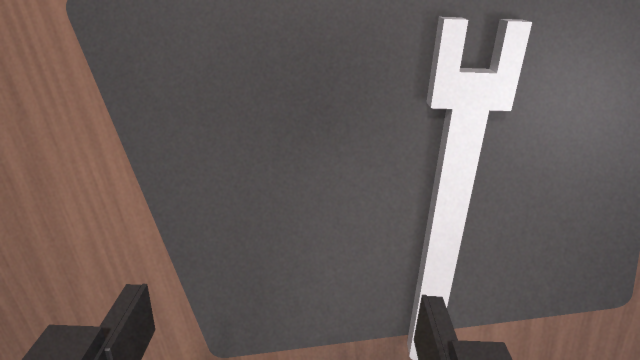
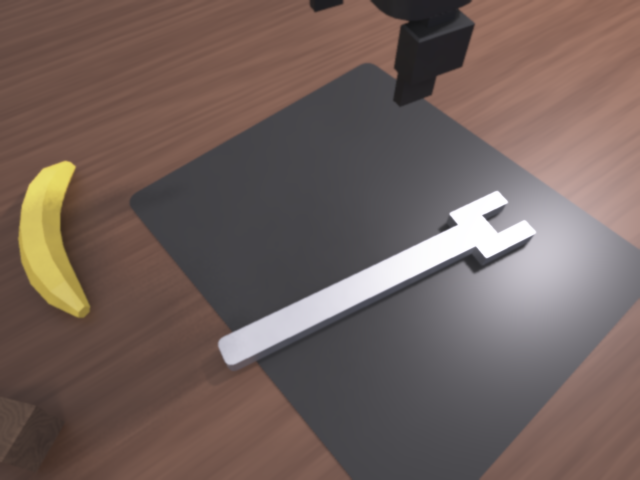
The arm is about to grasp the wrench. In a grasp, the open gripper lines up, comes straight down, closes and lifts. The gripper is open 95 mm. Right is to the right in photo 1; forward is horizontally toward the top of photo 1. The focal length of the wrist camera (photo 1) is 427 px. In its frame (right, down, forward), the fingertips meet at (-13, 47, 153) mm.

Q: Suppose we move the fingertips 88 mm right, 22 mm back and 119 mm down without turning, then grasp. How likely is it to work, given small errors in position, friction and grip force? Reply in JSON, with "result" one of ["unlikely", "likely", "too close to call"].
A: {"result": "likely"}

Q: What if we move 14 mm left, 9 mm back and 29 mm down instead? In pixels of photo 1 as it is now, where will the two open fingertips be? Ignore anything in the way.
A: (146, 276) and (368, 284)

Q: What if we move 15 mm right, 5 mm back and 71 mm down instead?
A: (234, 216) and (420, 223)

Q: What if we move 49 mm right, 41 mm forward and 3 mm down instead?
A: (285, 203) and (581, 215)
